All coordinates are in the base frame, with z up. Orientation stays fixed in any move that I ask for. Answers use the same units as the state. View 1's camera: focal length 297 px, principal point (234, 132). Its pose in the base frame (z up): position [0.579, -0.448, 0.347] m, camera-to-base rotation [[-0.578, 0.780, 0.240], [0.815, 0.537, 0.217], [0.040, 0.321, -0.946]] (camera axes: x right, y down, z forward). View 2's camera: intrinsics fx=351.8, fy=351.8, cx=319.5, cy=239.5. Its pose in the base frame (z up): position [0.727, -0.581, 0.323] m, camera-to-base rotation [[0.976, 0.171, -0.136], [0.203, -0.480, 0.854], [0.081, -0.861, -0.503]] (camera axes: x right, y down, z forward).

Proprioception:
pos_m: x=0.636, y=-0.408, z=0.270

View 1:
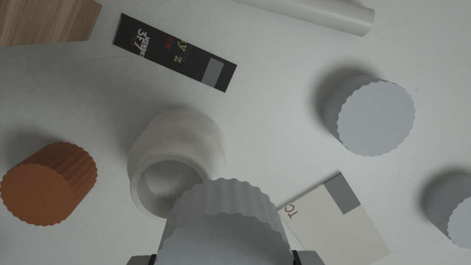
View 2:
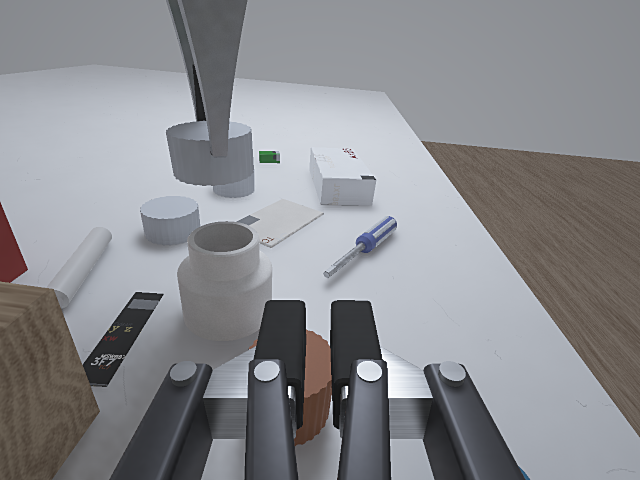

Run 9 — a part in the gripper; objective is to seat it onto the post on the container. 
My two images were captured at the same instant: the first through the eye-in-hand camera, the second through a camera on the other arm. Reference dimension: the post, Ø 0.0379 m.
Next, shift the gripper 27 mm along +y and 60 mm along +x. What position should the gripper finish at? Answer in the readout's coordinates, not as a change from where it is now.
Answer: x=0.696, y=-0.381, z=0.270
